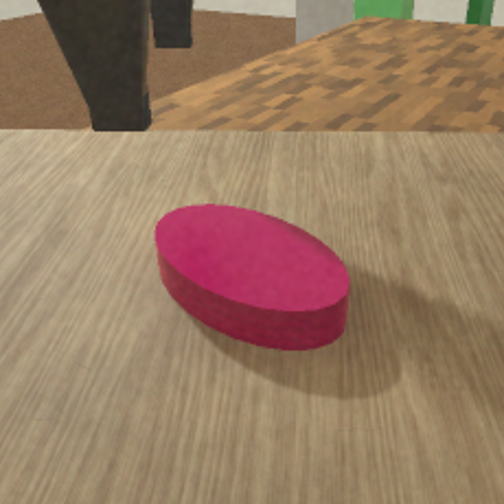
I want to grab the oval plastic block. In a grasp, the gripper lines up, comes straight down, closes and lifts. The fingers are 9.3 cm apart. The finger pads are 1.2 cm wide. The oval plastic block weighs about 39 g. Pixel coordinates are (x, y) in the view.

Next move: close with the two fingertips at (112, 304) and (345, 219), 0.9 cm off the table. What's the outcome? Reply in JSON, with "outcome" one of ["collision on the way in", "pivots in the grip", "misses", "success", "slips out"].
{"outcome": "success"}
